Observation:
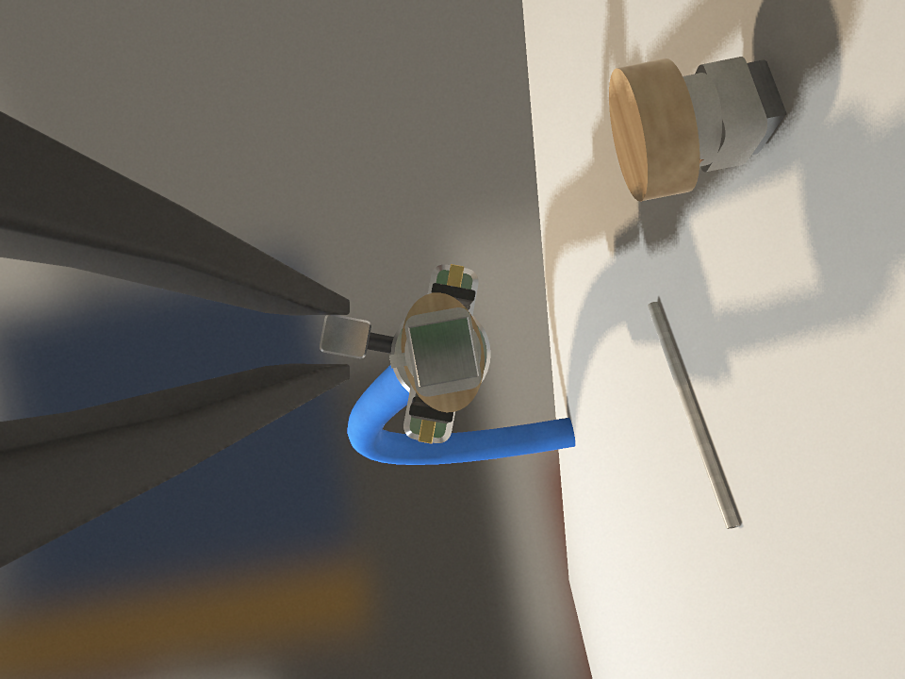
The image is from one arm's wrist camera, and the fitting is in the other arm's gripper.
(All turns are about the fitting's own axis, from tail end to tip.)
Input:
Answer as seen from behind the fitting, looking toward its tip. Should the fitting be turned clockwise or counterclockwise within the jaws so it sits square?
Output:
counterclockwise
